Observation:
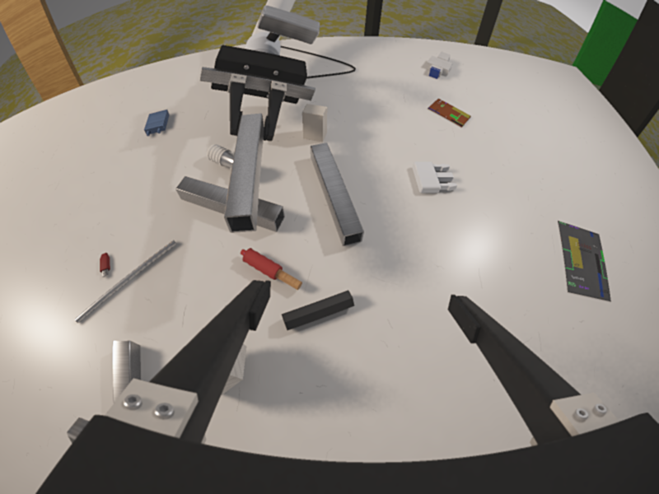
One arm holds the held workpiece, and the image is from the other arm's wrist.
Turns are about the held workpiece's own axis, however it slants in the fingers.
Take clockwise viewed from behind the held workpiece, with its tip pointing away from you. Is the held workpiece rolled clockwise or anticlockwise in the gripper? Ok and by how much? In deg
Clockwise, 19.5 degrees
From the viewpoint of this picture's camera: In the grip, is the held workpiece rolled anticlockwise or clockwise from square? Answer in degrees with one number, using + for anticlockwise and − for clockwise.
19.5
